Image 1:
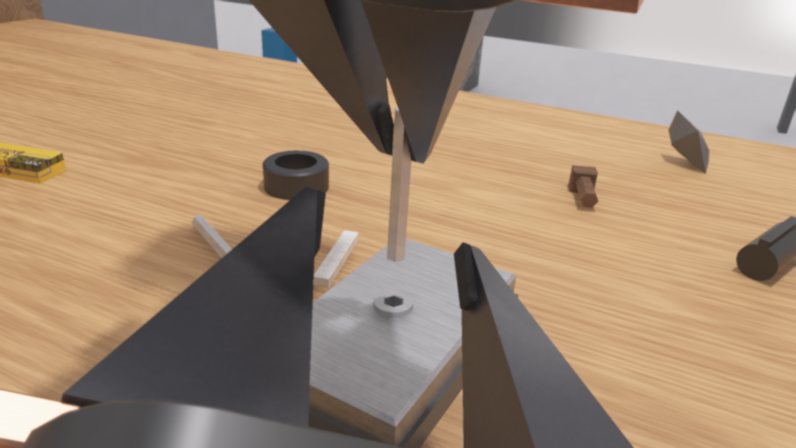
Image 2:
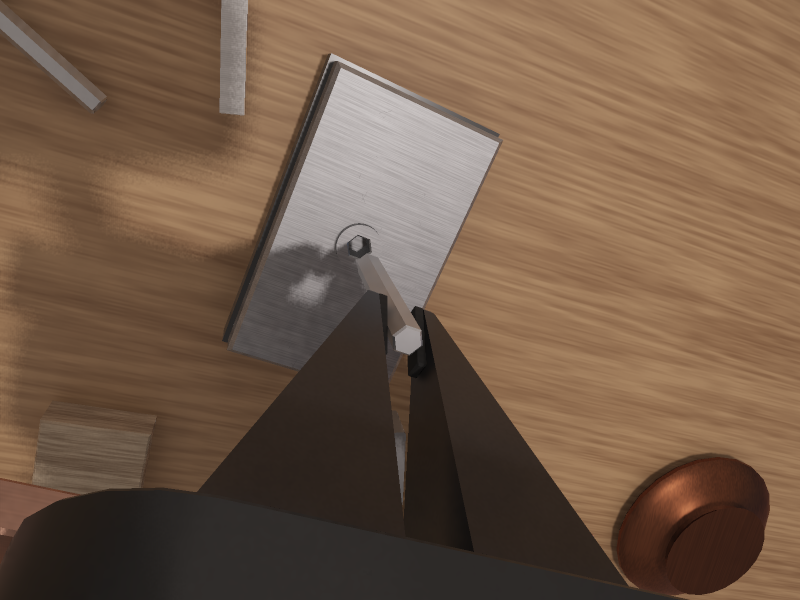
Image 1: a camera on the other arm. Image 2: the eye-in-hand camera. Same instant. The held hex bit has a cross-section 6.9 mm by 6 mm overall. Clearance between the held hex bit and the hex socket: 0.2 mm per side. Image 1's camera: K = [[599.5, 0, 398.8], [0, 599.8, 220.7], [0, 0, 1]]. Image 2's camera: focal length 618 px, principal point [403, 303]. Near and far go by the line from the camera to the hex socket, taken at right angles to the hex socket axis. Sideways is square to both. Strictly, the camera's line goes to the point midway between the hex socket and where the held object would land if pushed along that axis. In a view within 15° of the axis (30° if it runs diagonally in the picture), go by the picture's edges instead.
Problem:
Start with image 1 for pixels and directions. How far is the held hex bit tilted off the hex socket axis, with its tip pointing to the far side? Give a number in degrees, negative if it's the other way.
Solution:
0
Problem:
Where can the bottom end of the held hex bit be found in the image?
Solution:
[395, 257]
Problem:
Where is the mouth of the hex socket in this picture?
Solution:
[393, 300]
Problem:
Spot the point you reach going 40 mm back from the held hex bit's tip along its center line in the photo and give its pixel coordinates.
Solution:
[402, 146]
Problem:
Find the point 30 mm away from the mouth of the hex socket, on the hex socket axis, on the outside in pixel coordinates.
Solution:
[397, 225]
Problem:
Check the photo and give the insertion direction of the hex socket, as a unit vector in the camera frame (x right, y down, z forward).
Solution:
[-0.05, 0.89, 0.46]
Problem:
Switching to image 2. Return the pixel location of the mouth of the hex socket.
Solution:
[359, 247]
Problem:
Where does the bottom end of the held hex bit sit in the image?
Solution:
[367, 264]
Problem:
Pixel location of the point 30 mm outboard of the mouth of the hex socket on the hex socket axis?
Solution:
[375, 278]
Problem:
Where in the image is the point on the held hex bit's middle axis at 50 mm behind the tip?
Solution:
[405, 337]
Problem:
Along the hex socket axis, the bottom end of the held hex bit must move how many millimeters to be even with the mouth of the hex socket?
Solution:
17.6 mm
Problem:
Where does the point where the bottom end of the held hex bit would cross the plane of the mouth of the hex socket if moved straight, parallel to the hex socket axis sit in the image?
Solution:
[359, 247]
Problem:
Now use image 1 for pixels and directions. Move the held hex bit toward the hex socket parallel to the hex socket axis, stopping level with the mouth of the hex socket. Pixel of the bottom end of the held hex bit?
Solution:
[393, 300]
